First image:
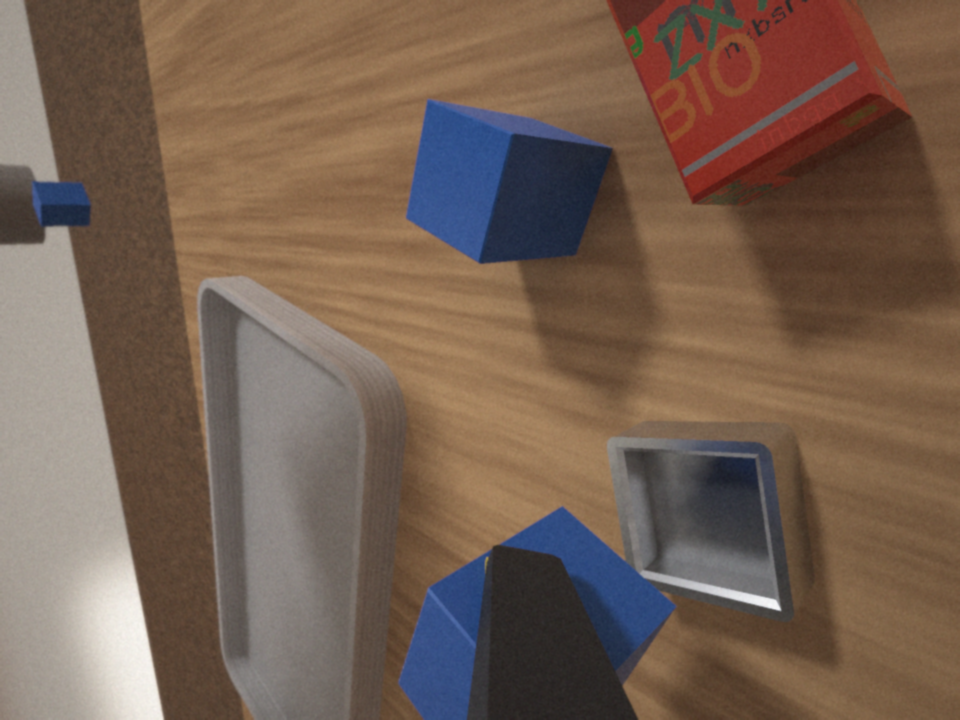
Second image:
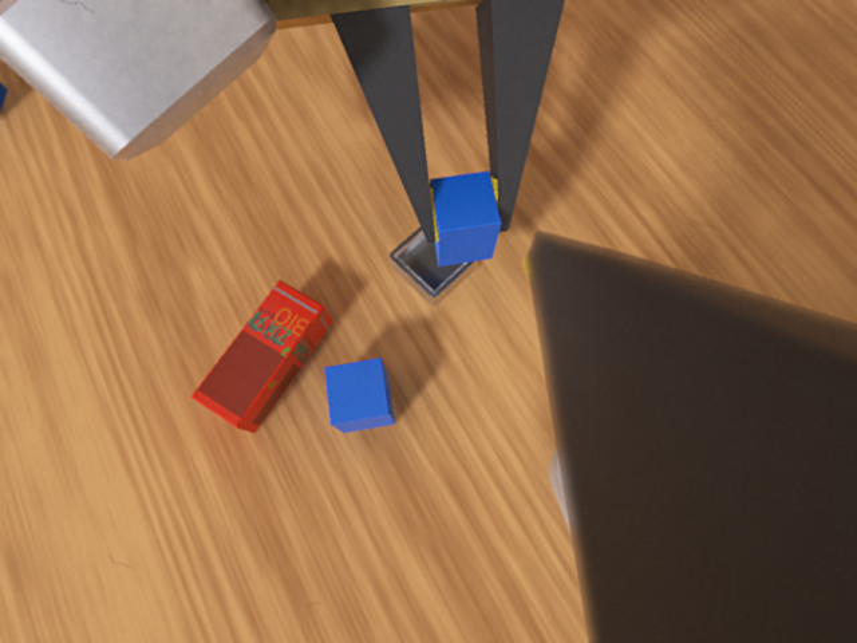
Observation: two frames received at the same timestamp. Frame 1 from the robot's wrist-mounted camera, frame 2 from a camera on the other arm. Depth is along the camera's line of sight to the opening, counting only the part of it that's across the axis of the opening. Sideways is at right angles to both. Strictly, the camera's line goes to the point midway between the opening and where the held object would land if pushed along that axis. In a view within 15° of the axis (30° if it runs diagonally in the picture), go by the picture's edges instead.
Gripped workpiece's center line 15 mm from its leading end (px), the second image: x=463, y=212
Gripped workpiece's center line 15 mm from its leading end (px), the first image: x=505, y=669
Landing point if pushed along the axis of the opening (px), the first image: x=649, y=547
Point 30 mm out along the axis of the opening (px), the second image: x=434, y=205
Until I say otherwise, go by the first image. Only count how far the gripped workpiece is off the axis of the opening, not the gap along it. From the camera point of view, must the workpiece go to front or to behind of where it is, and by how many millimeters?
To front, 7.9 mm
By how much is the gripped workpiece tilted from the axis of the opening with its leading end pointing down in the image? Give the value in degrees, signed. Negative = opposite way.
0
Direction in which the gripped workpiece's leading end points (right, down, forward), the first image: [0.70, -0.19, 0.69]
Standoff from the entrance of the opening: 13.7 mm
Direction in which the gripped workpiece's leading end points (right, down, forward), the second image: [0.00, 0.33, 0.95]
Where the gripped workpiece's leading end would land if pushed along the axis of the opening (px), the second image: x=458, y=259
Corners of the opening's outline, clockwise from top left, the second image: x=396, y=255, x=434, y=222, x=471, y=255, x=433, y=290
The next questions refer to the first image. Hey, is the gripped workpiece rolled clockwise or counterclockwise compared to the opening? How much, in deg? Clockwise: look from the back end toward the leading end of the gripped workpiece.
35° clockwise
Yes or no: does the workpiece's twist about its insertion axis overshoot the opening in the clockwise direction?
Yes
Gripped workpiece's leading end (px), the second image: x=460, y=239
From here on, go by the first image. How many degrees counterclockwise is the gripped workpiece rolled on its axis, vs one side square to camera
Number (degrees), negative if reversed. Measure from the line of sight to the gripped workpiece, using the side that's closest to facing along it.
14
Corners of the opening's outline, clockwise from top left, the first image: x=620, y=452, x=752, y=459, x=773, y=603, x=640, y=572
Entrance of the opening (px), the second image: x=434, y=255
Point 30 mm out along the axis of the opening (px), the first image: x=540, y=653
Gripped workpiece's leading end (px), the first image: x=591, y=596
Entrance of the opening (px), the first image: x=691, y=521
